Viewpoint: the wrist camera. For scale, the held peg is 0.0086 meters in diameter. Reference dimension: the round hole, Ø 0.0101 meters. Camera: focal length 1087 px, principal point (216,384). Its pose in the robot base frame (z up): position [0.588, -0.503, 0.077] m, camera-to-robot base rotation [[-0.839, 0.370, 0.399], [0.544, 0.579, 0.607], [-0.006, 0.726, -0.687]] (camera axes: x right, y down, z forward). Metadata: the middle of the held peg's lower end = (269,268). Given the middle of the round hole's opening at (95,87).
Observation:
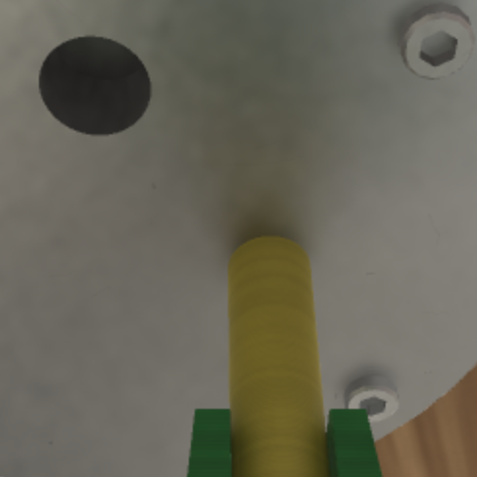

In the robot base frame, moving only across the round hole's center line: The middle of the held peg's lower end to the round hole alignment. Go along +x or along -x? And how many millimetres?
2.3 mm +x

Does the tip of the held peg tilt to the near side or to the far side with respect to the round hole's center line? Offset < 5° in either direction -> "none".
none

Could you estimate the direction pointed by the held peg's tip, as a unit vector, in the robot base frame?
[0.01, 0.00, -1.00]

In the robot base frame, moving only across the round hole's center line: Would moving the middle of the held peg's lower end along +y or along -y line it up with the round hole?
-y

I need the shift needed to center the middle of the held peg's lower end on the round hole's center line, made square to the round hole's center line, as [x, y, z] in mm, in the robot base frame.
[2.3, -26.6, 0.0]

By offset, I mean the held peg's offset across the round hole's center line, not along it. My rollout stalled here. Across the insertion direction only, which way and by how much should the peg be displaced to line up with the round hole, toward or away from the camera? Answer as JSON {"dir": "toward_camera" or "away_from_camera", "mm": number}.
{"dir": "toward_camera", "mm": 20.2}

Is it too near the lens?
No

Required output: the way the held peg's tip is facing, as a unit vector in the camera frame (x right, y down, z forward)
[0.00, -0.72, 0.69]

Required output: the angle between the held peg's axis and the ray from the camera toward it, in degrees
40.4

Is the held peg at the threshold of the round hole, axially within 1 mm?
Yes

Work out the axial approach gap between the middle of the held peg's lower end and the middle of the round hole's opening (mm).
0.2

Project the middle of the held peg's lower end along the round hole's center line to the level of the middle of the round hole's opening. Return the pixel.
(269,267)

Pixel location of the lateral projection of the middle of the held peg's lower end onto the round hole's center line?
(94,88)
